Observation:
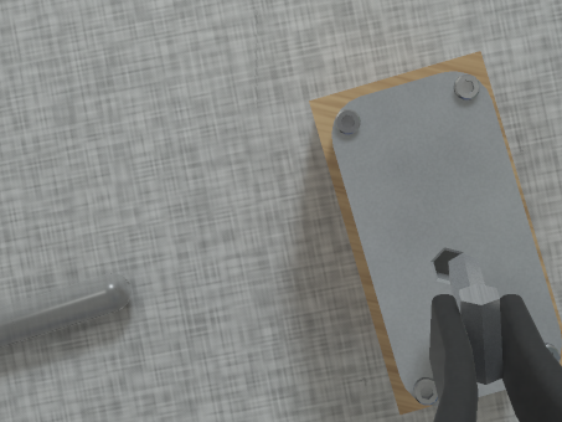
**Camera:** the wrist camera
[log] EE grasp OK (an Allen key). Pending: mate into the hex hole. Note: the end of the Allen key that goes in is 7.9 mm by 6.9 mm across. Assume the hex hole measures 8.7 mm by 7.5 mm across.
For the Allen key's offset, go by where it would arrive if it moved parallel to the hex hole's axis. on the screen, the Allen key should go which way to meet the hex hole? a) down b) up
a
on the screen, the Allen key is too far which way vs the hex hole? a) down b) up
b
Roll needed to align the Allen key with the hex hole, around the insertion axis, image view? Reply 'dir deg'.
ccw 11.1
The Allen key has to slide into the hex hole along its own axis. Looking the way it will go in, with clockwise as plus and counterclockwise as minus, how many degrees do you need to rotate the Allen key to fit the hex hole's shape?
-11.1°
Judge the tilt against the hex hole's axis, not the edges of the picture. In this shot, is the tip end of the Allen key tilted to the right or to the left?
It's tilted to the right.
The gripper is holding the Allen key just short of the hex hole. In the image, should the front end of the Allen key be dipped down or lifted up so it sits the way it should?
down
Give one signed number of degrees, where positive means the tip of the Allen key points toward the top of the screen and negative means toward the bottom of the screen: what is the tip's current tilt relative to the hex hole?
15.8
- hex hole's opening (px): [449, 266]
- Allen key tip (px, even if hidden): [463, 267]
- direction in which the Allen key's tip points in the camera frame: [0.08, -0.25, 0.97]
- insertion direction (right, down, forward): [0.02, 0.02, 1.00]
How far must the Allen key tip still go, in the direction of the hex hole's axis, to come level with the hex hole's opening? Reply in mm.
Hard to tell when looking along the axis: roughly 7 to 28 mm. A look from the side would help.
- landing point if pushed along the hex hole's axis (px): [449, 252]
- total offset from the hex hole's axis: 4 mm
